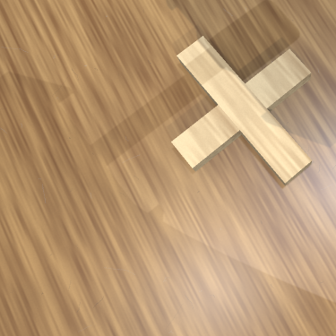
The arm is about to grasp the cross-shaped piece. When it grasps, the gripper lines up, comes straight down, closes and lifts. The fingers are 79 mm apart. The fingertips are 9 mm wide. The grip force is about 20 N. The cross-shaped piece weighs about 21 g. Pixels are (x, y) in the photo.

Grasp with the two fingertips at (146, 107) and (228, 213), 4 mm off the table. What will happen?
It's held firmly, and lifts cleanly.
